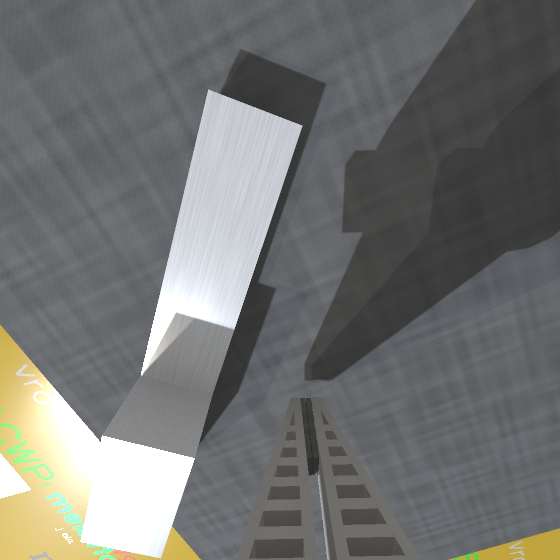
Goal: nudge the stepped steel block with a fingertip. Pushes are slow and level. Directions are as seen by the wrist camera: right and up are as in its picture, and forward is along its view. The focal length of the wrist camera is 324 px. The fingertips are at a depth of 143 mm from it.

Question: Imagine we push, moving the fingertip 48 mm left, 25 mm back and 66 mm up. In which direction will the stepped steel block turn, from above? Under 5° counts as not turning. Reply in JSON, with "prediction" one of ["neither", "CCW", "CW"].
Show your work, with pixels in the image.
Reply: The push goes from (305, 406) to (178, 251).
In the image, it goes mostly up.
The center of mass is at (178, 378). Projected to the push's height, it's at (182, 369).
The push's line passes right of the center of mass.
Pushing up, right of the center of mass, turns it counterclockwise.
Answer: {"prediction": "CCW"}

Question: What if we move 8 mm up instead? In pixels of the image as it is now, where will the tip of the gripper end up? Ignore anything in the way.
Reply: (305, 387)

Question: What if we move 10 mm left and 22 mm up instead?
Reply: (283, 356)

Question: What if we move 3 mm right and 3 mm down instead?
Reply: (312, 413)

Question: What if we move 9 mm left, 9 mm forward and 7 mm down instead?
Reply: (284, 412)
